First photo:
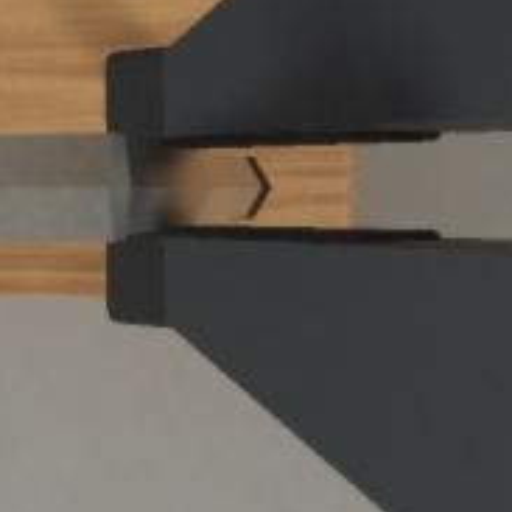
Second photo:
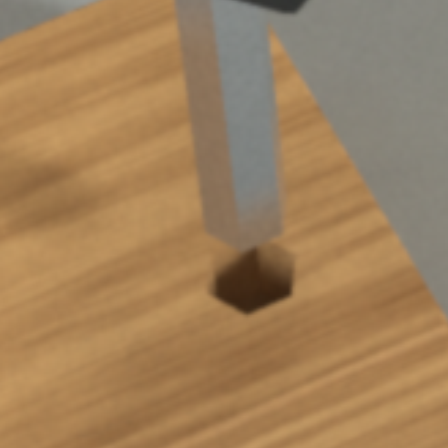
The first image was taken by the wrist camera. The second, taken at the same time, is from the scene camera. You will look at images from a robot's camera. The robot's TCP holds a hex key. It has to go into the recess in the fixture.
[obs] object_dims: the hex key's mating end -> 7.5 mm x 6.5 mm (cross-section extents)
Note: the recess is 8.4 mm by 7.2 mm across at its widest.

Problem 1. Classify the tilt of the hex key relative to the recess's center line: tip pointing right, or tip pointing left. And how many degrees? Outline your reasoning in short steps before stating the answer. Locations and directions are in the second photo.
Tip at (246, 218)
20 mm back along its center line: (228, 72)
If it were straight, that would be at (228, 72)
The difference has a component of 0.1 px right
At about 12.55 px/mm, that's 0.1 / 12.55 = 0.0 mm
Its rear end leans asin(0.0 / 20) = 0° that way
Answer: 0°
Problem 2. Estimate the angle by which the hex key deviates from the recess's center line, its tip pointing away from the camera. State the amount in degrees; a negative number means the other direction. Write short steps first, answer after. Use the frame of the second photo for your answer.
If it were straight, the hex key would be seen about 35° from end-on
It's seen about 35° from end-on
Its rear end leans 35 - 35 = 0°
Answer: 0
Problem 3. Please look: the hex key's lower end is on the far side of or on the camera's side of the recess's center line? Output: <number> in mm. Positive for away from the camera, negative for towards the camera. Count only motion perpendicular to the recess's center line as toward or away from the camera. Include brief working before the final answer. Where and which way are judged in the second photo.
Tip at (246, 218), recess at (251, 273)
Gap along the axis ≈ 7.9 mm
Pushed straight in, it lands at (252, 272)
Its miss has a component of 1.3 px away from the camera
Scale that way ≈ 9.89 px/mm
Offset = 1.3 / 9.89 = 0.1 mm
Answer: 0.1
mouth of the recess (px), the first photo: (235, 187)
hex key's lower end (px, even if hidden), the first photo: (228, 186)
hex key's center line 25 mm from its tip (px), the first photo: (196, 187)
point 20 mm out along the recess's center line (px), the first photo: (212, 187)
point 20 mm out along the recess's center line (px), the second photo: (234, 132)
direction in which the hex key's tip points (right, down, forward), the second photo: [0.07, 0.68, 0.73]
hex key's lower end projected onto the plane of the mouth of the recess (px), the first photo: (237, 186)
